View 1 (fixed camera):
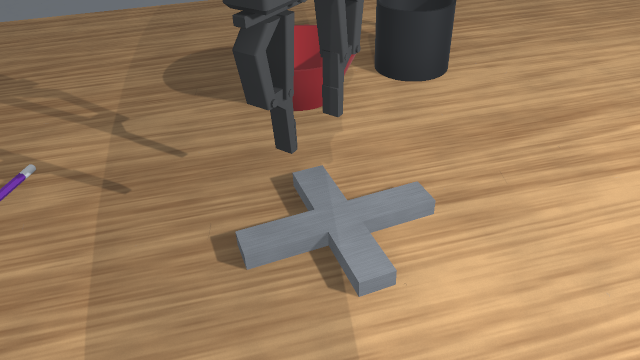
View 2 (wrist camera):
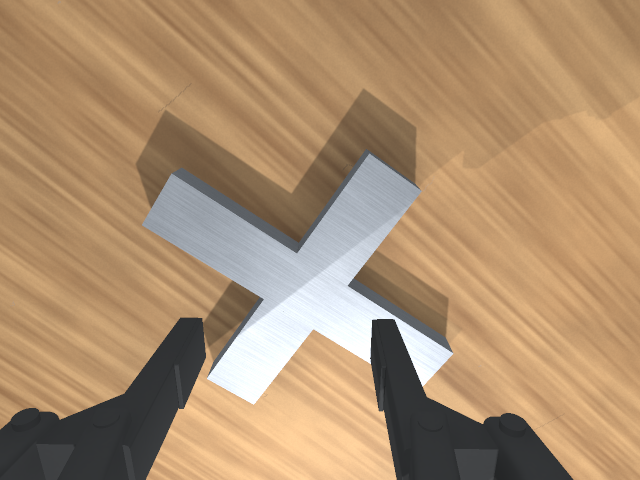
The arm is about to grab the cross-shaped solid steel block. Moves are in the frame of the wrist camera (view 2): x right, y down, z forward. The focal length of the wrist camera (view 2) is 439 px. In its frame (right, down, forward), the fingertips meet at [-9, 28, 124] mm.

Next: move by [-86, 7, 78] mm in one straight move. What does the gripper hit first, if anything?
Nothing

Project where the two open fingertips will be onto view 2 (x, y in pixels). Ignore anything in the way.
[61, 315] and [163, 316]

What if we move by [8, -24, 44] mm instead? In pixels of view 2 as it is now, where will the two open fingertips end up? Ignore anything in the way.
[255, 250] and [379, 251]

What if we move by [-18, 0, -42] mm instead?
[47, 387] and [298, 389]
